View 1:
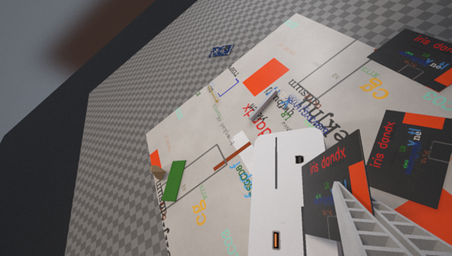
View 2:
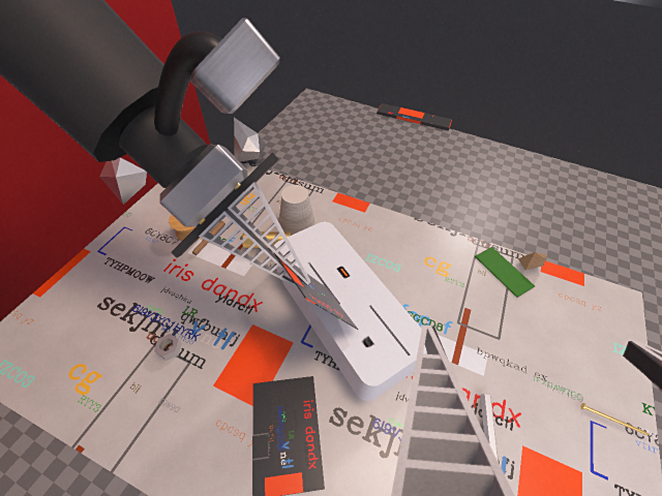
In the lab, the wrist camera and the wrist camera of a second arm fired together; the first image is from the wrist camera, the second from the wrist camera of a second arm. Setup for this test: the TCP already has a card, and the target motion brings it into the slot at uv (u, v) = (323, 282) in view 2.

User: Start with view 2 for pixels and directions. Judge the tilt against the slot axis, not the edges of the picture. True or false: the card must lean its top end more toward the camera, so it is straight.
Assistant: False
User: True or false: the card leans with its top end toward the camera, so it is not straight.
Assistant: True
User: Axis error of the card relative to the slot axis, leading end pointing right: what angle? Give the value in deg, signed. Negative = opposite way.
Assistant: 28.2
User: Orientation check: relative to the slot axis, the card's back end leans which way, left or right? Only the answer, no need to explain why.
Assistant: Left
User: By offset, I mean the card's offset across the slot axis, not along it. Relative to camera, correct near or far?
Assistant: Far
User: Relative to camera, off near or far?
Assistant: Near
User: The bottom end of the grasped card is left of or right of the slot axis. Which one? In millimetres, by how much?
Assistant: 17 mm right
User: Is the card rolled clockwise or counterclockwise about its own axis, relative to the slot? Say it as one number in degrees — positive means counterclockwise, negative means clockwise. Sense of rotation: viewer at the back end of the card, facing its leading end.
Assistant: 0.4
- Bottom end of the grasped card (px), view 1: (303, 198)
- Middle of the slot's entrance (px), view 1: (304, 242)
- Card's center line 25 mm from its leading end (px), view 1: (315, 195)
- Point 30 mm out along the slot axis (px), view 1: (295, 239)
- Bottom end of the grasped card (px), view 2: (341, 307)
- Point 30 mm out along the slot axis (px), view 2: (323, 263)
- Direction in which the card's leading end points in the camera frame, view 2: [0.46, 0.42, 0.78]
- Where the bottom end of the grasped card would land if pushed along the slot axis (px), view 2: (340, 310)
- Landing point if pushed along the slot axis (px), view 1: (304, 199)
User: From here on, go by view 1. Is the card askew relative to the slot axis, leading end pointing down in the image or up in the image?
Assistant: Up
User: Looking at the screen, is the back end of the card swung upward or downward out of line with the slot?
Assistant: downward
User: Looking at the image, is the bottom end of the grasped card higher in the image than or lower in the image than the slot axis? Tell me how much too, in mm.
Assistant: 32 mm higher
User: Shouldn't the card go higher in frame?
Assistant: No
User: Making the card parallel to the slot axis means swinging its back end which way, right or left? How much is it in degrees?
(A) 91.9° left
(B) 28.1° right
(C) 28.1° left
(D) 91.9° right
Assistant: C
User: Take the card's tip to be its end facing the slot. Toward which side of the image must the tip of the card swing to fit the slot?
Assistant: Right
